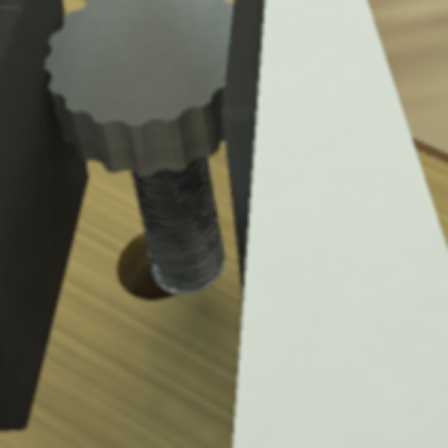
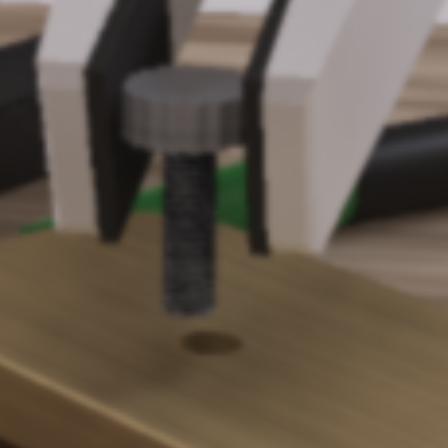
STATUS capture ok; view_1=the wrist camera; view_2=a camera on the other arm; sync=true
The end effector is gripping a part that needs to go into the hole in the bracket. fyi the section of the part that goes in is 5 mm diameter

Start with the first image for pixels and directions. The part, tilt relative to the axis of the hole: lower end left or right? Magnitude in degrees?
left, 1 deg
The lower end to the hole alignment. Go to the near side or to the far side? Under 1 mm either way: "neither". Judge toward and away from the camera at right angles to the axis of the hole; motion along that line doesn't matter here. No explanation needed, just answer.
far side
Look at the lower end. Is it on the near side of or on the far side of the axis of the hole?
near side
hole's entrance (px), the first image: (158, 263)
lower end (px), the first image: (189, 264)
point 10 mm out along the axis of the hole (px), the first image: (135, 171)
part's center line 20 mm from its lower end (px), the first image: (148, 54)
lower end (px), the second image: (188, 309)
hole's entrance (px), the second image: (210, 342)
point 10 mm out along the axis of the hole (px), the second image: (214, 235)
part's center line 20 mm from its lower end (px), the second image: (191, 91)
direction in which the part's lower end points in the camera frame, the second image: [0.02, 0.88, 0.48]
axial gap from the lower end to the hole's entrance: 2.2 mm
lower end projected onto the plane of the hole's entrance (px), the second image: (187, 332)
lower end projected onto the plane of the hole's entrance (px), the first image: (193, 284)
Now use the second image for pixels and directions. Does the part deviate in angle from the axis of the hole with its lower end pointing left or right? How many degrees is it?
right, 1 deg
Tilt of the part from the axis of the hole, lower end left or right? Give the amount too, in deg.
right, 1 deg
